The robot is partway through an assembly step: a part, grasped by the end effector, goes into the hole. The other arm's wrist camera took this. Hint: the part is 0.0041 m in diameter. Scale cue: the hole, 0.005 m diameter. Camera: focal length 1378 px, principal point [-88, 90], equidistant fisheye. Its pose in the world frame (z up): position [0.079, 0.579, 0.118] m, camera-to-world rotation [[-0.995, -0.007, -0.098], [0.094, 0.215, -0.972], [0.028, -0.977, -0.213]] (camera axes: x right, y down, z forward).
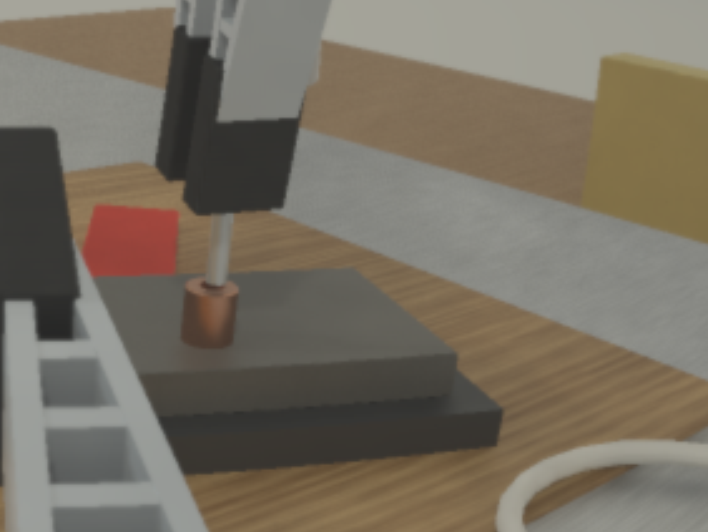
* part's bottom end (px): [216, 281]
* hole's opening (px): [212, 285]
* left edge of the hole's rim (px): [199, 284]
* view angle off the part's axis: 70.5°
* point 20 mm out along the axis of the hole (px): [221, 184]
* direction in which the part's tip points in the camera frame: [-0.03, 0.98, 0.21]
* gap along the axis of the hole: 1.3 mm
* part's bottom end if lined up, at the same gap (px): [212, 279]
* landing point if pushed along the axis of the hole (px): [215, 288]
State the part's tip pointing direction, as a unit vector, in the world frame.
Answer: [0.00, 0.00, -1.00]
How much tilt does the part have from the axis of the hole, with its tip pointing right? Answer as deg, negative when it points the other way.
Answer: 0.0
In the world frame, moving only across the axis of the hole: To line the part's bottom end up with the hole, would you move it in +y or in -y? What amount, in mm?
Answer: 1.5 mm -y
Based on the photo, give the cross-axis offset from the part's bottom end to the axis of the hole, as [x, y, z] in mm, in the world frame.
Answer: [0.3, -1.5, 0.0]
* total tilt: 0.0°
